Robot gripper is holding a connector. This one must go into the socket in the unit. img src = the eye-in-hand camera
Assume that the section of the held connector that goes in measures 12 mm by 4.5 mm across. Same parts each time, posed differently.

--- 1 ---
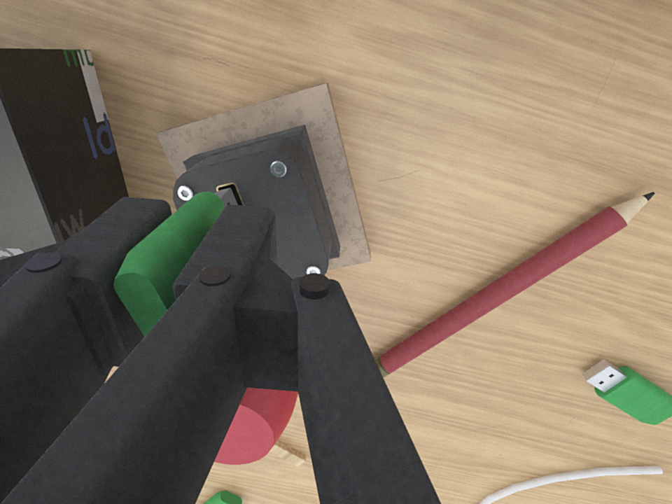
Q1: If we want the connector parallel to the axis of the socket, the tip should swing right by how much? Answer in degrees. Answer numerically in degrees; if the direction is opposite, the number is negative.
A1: 0

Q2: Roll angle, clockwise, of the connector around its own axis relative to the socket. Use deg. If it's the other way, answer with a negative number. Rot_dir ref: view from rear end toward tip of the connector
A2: 0

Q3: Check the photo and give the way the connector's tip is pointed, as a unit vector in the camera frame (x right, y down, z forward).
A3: [0.05, -0.48, 0.88]

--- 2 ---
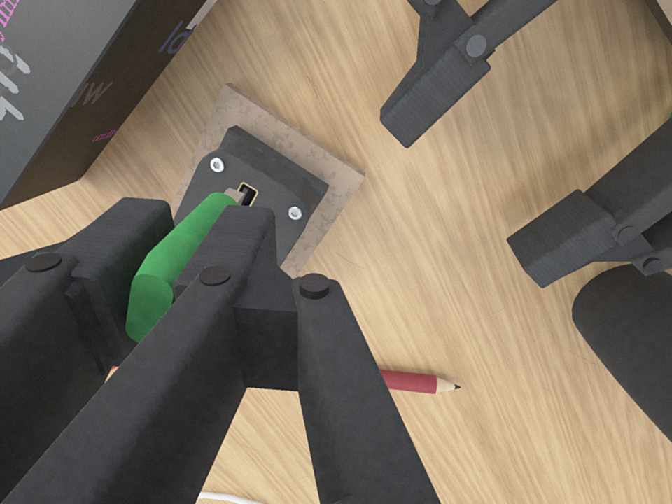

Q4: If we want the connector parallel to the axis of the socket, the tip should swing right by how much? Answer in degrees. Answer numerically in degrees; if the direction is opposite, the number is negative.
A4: 2

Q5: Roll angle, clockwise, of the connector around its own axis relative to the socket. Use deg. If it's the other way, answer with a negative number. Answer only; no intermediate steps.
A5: -11

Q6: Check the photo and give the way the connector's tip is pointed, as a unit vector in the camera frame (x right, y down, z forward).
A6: [0.05, -0.48, 0.88]

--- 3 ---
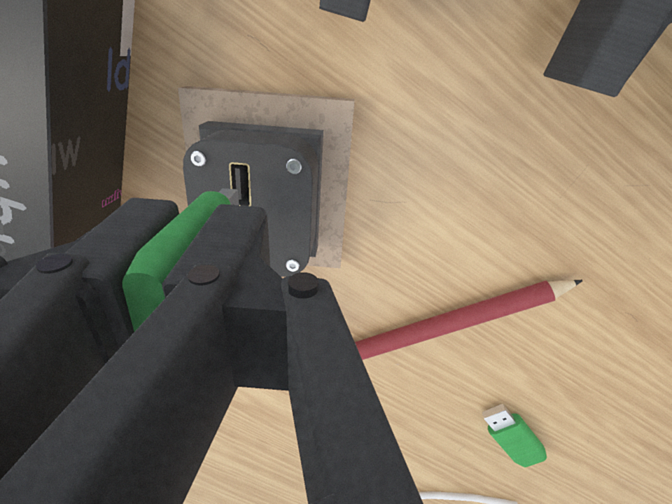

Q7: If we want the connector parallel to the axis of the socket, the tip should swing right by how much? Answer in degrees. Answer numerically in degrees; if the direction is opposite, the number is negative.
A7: 0

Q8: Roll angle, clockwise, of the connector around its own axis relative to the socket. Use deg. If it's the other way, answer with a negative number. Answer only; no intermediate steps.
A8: 0

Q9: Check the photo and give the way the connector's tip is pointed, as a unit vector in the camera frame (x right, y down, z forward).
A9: [0.05, -0.48, 0.88]

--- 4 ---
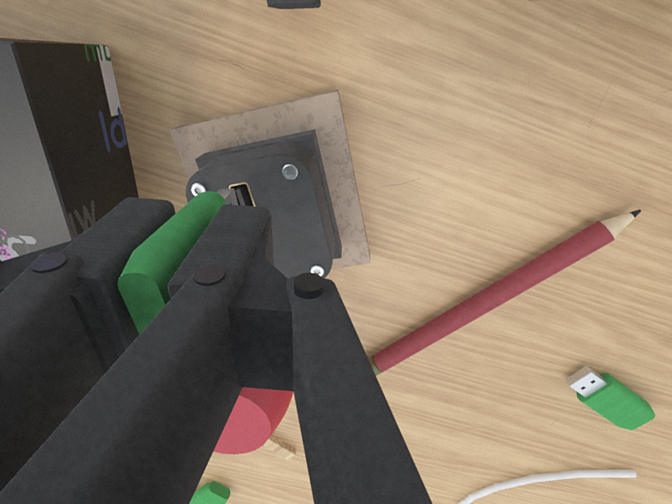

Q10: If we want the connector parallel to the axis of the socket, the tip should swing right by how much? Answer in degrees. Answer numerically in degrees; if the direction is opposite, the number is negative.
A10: 0

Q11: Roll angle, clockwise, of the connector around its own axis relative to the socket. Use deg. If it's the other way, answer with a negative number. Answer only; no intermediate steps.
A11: 6

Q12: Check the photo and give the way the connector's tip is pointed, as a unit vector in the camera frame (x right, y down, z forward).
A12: [0.05, -0.48, 0.88]

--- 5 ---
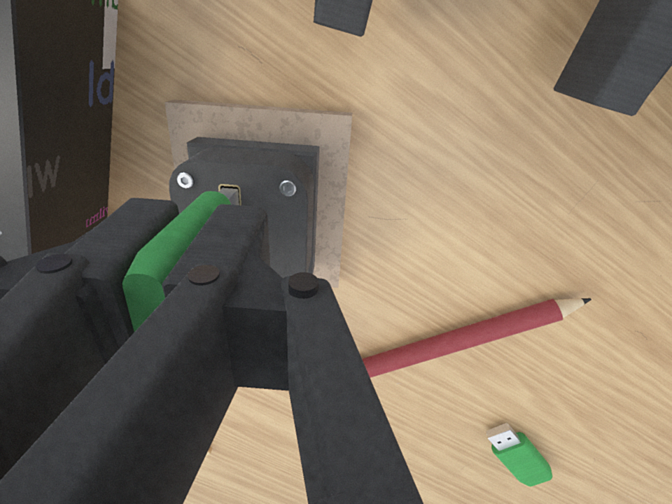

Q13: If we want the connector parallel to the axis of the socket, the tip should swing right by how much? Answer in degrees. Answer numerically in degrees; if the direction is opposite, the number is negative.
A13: 0

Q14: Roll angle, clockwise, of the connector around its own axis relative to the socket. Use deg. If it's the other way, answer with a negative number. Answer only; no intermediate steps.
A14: 0

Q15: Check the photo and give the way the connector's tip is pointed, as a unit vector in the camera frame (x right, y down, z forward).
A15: [0.05, -0.48, 0.87]
